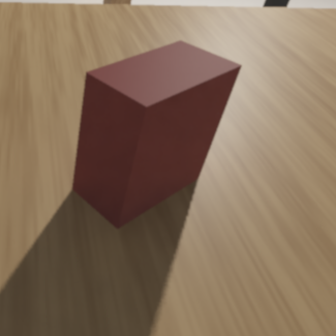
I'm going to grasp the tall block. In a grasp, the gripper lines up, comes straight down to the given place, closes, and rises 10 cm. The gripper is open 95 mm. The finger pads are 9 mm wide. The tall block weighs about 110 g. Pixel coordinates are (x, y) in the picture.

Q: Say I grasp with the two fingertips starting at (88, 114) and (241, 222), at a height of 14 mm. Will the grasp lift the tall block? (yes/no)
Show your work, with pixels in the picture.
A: Way in: clear.
The fingers overlap it by 49 mm from their tips.
Width at the pads: 30 mm
Once gripped, the pads press on it head-on.
Weight: about 110 g
Center of mass: (149, 132), 6 mm horizontally from the middle of where it's gripped
The pads can hold that.
Answer: yes
